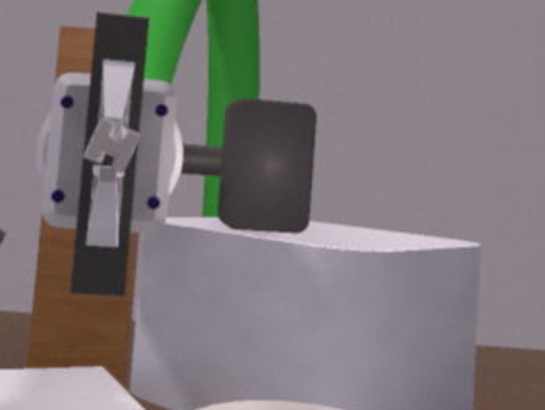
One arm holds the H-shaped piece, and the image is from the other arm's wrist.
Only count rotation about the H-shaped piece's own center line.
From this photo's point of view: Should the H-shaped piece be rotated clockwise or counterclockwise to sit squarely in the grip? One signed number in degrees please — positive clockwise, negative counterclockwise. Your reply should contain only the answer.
-19

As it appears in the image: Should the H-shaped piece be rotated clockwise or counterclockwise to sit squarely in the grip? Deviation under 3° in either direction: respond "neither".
counterclockwise

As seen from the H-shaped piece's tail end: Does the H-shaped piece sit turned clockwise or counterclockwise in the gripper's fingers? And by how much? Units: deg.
counterclockwise, 19°

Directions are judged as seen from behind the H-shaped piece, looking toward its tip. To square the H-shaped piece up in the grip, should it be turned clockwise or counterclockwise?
clockwise
